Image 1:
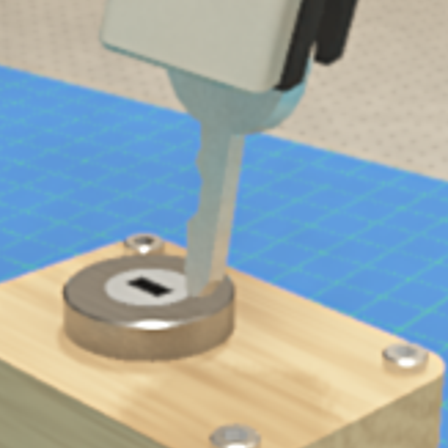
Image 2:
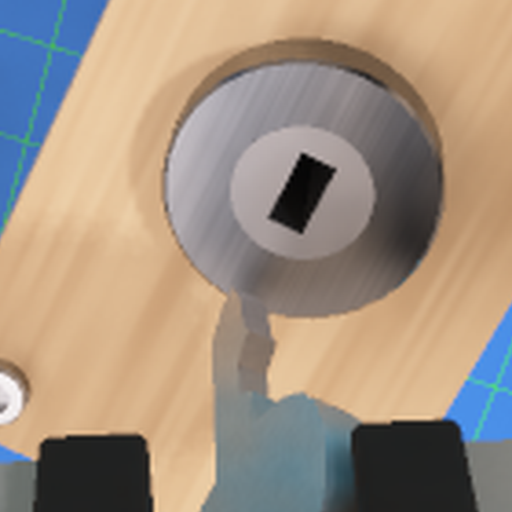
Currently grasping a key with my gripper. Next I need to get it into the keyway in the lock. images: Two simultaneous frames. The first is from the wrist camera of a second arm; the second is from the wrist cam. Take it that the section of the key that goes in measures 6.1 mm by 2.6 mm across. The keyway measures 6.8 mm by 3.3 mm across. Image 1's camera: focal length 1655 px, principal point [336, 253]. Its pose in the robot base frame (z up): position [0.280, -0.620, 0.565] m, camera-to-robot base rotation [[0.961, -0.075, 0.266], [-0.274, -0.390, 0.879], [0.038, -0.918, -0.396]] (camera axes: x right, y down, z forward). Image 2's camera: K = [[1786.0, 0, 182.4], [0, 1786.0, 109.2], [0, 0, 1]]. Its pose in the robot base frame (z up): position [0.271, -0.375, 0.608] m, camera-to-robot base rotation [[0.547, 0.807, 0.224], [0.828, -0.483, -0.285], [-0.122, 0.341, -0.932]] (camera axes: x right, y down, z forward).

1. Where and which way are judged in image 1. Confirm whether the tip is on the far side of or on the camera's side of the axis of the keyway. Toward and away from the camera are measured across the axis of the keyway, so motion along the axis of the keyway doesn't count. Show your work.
Image 1: tip at [198, 293], keyway at [149, 287]
Image 2: tip at [241, 302], keyway at [302, 193]
Let g be the gap along the axis, d the offset away from image 1's camera, and s the offset to the right in image 1
s ≈ 6.6 mm
In image 1 it looks -1.0 mm out along the axis: 0.91 g + 0.42 d - 0.01 s = -1.0
In image 2 it looks -3.6 mm across the axis (right is positive): 0.87 d + 0.49 s = -3.6
Solving: g = 2.6 mm, d = -7.9 mm
So: Camera's side
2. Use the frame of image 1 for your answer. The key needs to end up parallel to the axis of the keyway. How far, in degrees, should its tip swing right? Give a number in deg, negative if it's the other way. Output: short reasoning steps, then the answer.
Tip at [198, 293]
20 mm back along its center line: [219, 150]
If it were straight, that would be at [199, 153]
The difference has a component of 20.5 px right
At about 7.74 px/mm, that's 20.5 / 7.74 = 2.6 mm
Its tail end leans asin(2.6 / 20) = 7° that way, so its tip points left
So: 7
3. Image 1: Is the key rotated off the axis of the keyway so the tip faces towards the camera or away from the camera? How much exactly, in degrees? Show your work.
If it were straight, the key would be seen about 65° from end-on
It's seen about 70° from end-on
Its tail end leans 70 - 65 = 5° away from the camera, so its tip points towards the camera
So: 5° towards
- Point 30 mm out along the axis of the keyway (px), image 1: [148, 79]
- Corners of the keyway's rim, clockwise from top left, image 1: [124, 283], [141, 276], [174, 291], [157, 298]
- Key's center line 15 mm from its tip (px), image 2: [247, 404]
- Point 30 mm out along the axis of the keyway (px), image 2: [275, 361]
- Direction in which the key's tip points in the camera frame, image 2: [0.00, -0.43, 0.90]
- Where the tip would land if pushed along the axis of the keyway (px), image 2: [244, 288]
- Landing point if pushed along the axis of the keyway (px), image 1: [198, 311]
